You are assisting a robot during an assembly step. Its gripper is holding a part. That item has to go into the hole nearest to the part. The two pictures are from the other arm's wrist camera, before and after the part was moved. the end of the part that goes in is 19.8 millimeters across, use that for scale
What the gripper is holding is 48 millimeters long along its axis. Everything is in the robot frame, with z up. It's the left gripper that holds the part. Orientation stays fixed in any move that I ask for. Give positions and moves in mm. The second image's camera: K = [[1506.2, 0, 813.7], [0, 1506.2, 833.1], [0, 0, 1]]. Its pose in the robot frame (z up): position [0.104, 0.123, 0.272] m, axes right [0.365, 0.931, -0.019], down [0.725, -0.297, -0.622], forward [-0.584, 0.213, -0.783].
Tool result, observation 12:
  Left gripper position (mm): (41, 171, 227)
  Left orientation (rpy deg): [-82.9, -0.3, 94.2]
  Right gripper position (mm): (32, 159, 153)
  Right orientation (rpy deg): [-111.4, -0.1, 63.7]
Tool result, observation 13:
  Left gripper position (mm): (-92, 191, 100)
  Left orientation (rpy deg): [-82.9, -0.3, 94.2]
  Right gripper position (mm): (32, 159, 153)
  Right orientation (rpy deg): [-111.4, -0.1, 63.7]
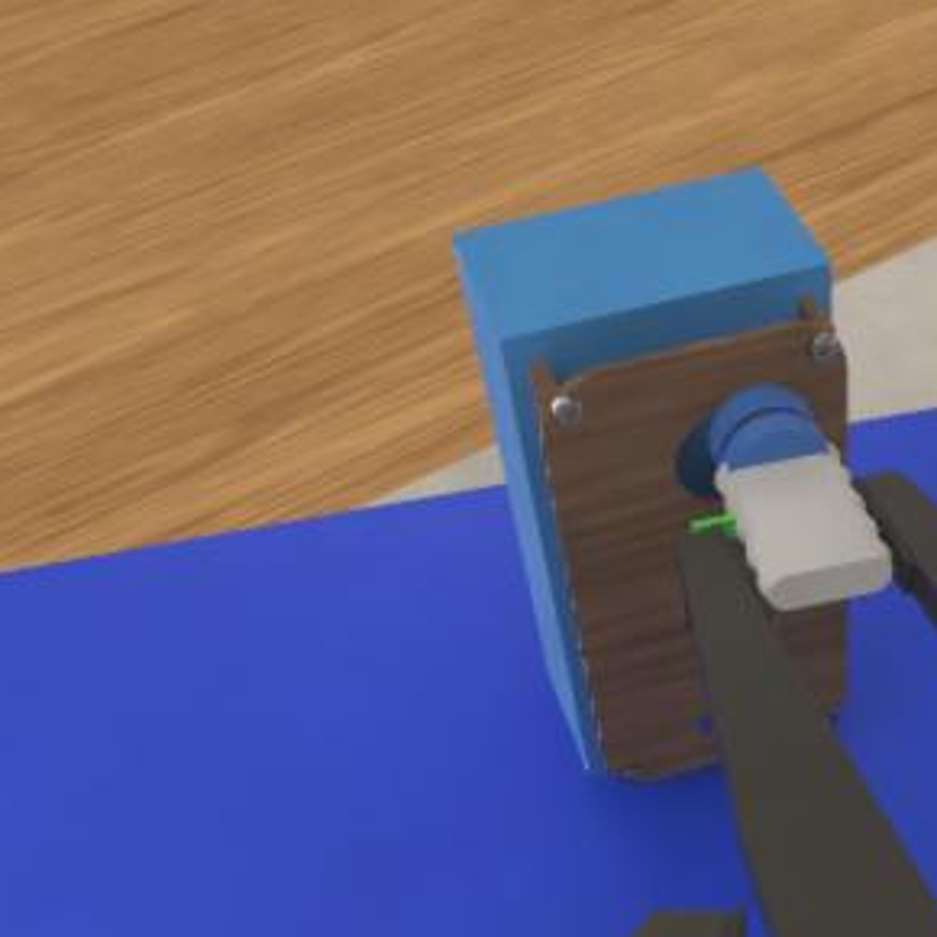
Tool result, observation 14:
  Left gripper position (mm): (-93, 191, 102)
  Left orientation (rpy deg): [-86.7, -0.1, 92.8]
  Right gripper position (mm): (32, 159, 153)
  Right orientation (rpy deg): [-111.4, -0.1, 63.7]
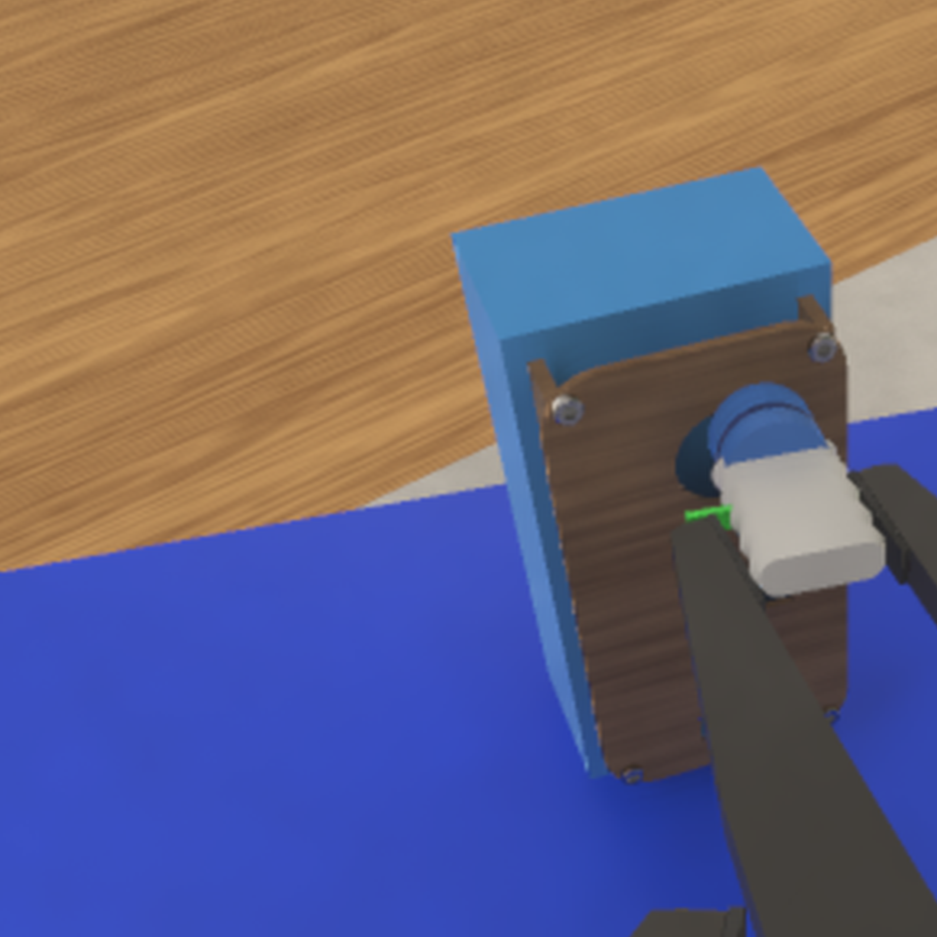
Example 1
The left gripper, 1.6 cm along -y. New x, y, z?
(-93, 175, 102)

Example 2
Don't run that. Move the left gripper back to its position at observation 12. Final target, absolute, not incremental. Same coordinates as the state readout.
(41, 171, 227)

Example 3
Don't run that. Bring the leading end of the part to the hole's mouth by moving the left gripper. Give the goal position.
(-97, 186, 95)
